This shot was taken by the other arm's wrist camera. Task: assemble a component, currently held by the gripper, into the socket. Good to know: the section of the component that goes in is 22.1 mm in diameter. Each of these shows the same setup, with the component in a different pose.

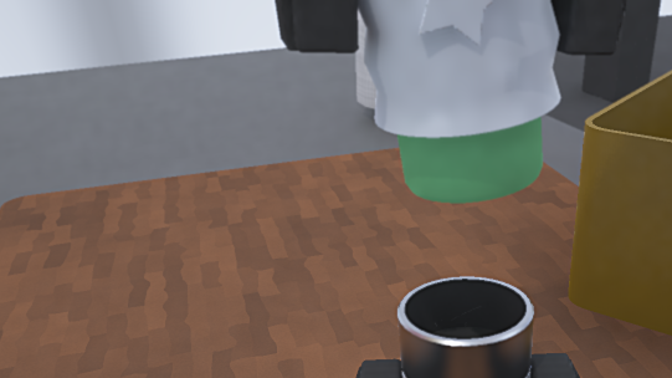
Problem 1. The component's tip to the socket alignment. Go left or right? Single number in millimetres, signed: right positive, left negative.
-2
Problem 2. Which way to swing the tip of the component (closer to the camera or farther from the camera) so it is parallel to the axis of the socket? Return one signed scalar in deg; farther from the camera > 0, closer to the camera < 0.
-3
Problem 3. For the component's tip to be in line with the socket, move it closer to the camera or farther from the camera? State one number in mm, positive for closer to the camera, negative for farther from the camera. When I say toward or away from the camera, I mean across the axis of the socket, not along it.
-1
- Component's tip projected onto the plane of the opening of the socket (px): x=473, y=310

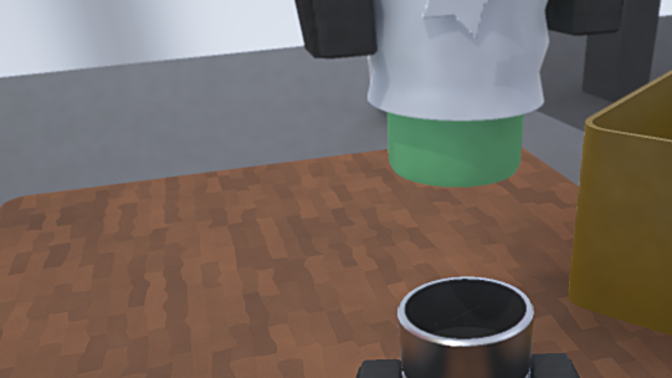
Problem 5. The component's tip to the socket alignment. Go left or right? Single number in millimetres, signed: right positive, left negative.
2
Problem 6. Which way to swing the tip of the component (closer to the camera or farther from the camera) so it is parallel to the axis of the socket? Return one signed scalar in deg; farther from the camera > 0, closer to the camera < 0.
-1
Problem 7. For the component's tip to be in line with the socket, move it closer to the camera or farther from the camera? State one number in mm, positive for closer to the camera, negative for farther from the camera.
5
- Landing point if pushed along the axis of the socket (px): x=456, y=293

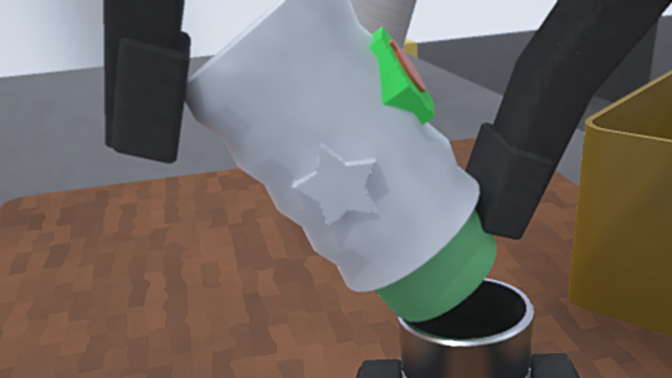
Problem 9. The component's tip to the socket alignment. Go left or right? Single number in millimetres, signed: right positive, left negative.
3
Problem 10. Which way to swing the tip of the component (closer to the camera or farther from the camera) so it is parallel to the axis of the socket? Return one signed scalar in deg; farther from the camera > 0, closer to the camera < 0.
-5
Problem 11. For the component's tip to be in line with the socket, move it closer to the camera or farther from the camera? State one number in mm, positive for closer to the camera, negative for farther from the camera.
0
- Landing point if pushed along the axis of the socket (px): x=446, y=306

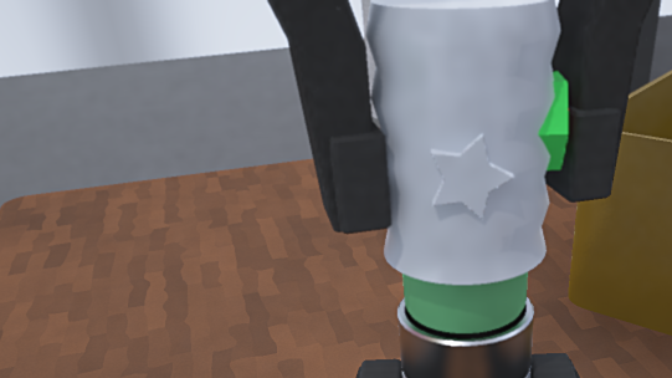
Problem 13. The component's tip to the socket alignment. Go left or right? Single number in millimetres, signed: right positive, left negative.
0
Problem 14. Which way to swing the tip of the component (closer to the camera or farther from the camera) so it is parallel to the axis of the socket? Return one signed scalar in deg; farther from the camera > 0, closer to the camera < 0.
0
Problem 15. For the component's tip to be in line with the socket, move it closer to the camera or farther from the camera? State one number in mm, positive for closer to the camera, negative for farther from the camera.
0
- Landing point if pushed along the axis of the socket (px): x=465, y=306

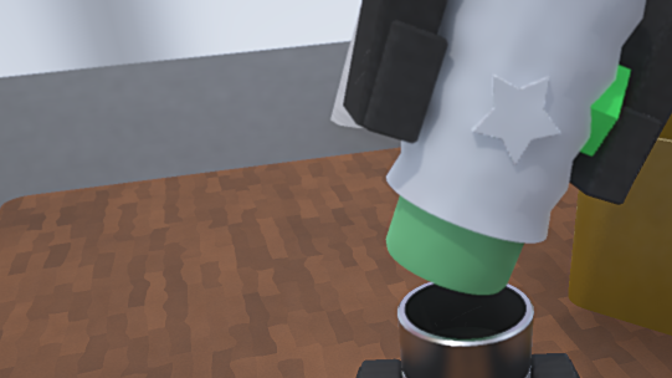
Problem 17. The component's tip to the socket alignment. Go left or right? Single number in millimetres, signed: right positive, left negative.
3
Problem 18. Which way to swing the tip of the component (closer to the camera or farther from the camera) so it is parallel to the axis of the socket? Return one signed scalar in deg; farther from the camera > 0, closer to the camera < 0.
6
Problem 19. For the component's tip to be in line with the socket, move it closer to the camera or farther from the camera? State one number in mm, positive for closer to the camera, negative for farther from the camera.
-2
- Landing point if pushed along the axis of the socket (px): x=447, y=313

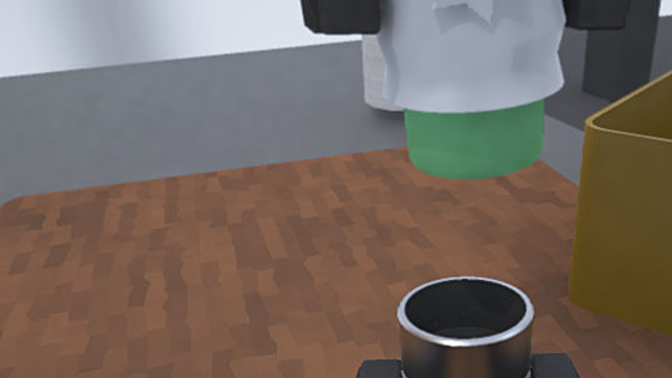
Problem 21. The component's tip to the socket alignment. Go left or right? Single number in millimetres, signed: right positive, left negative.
-2
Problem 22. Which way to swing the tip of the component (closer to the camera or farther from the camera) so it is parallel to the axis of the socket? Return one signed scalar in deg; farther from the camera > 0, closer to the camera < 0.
-3
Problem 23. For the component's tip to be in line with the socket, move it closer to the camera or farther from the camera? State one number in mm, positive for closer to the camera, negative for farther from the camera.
4
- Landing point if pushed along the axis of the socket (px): x=475, y=296

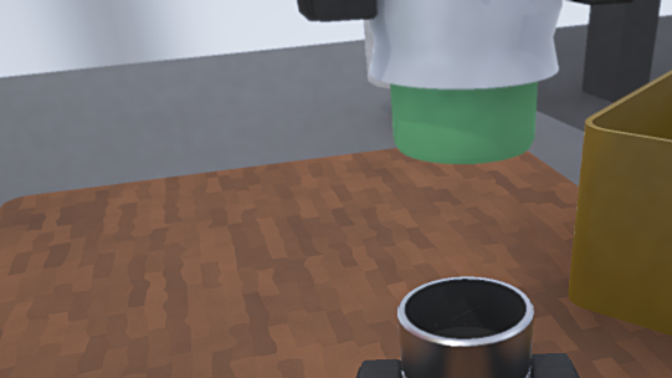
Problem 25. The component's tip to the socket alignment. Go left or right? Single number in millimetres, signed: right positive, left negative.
0
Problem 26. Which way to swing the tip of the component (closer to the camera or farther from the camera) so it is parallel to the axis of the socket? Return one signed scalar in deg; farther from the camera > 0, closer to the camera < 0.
0
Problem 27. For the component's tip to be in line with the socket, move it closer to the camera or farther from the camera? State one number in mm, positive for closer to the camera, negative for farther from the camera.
0
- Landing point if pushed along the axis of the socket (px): x=465, y=306

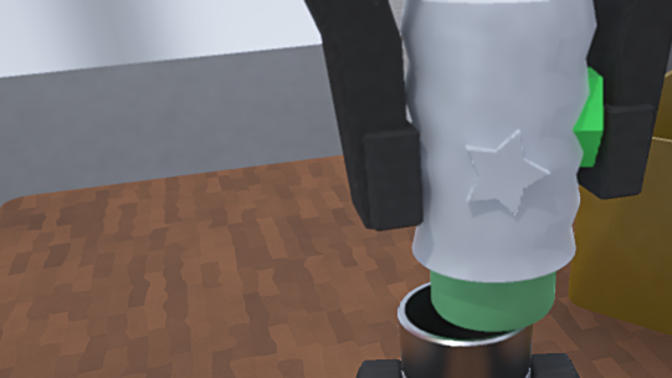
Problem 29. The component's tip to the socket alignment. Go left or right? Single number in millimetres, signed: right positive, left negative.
-5
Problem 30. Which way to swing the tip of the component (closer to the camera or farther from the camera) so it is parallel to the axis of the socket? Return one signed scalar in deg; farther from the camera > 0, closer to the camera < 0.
0
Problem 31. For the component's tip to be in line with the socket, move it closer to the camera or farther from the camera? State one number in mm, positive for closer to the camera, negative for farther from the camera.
0
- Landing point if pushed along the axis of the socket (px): x=492, y=307
